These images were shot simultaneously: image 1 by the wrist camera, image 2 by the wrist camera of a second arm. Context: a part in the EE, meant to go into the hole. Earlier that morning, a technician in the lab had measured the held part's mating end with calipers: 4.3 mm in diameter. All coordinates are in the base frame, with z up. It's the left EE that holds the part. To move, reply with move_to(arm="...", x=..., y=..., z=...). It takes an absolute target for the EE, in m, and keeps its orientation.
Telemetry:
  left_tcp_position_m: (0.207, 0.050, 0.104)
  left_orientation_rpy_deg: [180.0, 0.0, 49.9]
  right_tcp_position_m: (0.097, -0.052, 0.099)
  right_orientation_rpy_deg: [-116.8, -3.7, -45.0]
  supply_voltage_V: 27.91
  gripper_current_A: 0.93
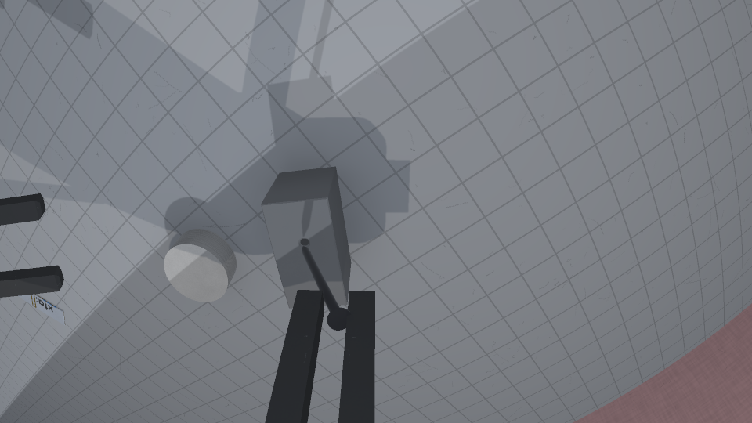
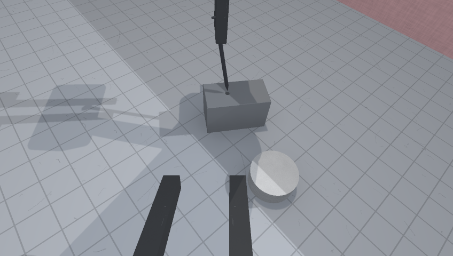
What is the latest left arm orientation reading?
[180.0, 0.0, 49.9]

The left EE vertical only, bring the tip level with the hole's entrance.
move_to(arm="left", x=0.207, y=0.050, z=0.101)

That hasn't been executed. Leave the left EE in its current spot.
move_to(arm="left", x=0.207, y=0.050, z=0.104)
